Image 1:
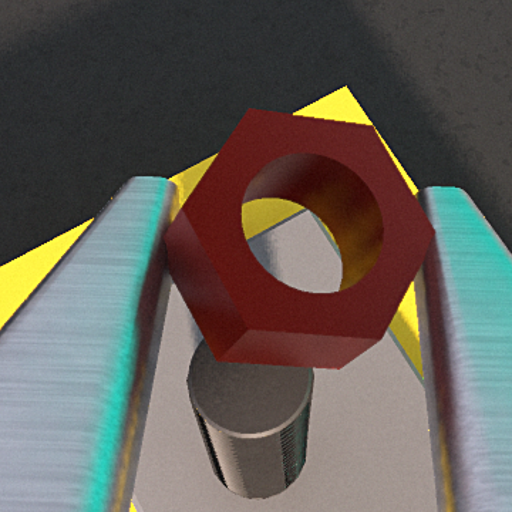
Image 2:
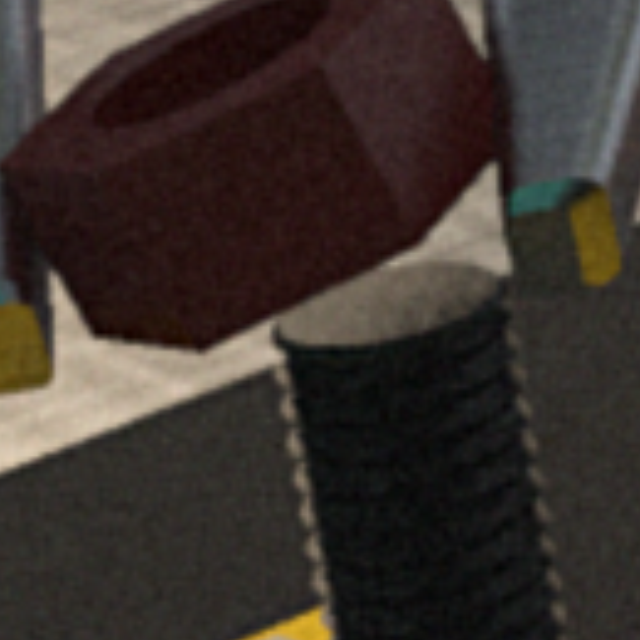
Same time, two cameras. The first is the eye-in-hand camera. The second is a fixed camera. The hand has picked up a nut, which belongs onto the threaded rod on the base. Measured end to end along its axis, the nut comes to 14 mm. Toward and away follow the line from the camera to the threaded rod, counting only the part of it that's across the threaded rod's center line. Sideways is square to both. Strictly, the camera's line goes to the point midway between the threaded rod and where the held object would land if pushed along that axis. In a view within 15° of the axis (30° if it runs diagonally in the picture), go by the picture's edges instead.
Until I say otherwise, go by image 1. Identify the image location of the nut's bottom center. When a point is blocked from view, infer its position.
(277,261)

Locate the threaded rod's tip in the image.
(250,375)

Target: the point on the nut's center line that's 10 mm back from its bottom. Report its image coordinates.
(303,232)

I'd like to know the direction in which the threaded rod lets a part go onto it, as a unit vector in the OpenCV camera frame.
[-0.03, 0.39, 0.92]

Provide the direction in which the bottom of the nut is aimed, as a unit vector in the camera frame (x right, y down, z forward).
[-0.32, 0.37, 0.87]

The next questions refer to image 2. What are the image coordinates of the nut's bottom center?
(310,236)

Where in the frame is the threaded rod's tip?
(388,302)

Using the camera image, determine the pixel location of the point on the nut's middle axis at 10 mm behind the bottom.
(238,106)

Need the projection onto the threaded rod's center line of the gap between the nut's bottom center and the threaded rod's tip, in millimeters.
9.6 mm

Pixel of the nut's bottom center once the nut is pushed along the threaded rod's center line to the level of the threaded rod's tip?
(335,372)

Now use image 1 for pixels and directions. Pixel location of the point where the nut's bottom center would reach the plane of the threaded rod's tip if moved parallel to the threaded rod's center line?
(278,287)

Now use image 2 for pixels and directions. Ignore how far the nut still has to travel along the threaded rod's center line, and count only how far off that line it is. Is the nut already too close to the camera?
Yes

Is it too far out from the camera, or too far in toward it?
Too far in toward the camera, 11.3 mm.

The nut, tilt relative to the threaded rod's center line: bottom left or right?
right

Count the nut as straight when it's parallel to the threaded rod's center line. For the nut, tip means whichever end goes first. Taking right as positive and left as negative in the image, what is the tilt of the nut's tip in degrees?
17°

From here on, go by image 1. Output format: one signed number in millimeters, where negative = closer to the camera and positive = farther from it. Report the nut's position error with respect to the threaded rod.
11.2

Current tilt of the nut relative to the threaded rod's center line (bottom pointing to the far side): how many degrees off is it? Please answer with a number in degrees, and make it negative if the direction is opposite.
1
